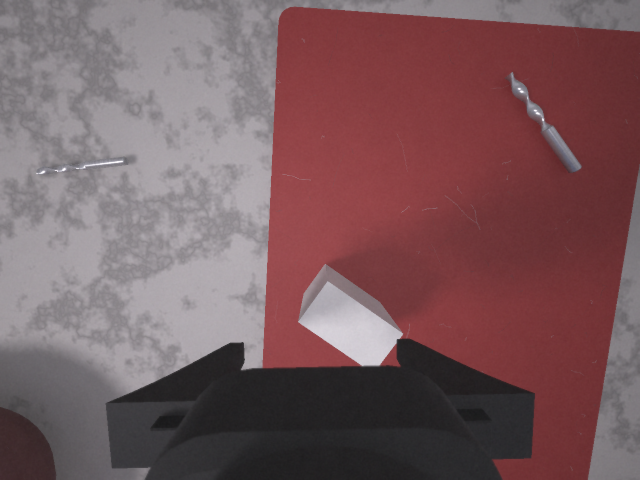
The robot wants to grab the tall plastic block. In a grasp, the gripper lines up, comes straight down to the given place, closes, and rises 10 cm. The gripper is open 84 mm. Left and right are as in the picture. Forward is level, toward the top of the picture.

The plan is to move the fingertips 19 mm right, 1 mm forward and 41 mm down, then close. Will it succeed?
Yes

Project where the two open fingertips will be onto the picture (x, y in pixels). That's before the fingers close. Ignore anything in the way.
(288, 319) and (405, 317)

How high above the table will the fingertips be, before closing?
45 mm

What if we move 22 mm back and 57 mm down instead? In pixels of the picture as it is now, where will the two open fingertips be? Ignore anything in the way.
(266, 340) and (373, 338)

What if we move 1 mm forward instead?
(244, 349) and (396, 345)
